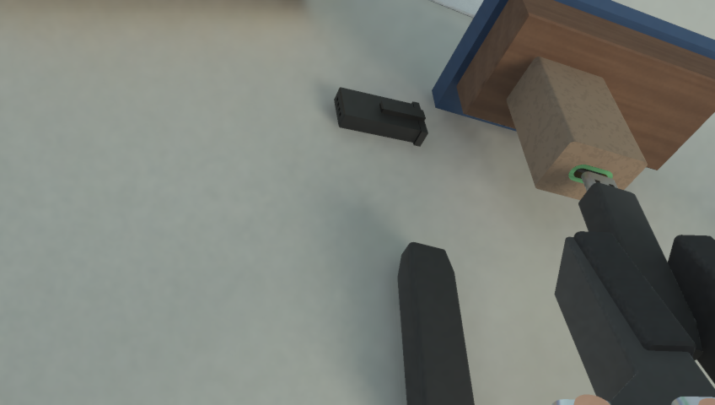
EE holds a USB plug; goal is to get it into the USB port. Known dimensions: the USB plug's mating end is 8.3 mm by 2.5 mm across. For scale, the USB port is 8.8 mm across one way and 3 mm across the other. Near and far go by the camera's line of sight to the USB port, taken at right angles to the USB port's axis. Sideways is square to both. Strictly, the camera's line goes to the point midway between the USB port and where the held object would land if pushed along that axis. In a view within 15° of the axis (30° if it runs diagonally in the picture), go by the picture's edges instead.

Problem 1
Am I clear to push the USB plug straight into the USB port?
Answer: Not yet. Tilt the USB plug's back end 7° farther from the camera, pivoting on its tip. Shift the USB plug 1.1 mm left and 0.5 mm farther from the camera. Then slide it straight in.

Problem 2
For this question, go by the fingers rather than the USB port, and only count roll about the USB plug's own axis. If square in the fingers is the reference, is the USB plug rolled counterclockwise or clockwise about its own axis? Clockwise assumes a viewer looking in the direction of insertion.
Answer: Clockwise

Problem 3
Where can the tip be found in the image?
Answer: [597, 178]

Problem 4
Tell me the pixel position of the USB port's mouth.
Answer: [590, 175]

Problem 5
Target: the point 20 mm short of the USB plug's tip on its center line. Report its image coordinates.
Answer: [623, 240]

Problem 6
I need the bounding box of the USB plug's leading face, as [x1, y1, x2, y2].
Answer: [580, 170, 614, 186]

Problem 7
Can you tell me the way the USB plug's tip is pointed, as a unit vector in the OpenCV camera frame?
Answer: [0.01, -0.66, 0.76]

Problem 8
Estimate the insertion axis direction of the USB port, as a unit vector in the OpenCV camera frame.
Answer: [-0.05, -0.73, 0.68]

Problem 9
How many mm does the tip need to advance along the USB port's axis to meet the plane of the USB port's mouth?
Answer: 2.0 mm

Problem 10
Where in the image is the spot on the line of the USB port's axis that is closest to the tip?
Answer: [593, 181]

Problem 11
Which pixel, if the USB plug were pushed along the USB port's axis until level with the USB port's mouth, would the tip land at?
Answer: [594, 172]

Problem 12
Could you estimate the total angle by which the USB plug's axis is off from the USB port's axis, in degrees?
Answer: 7°
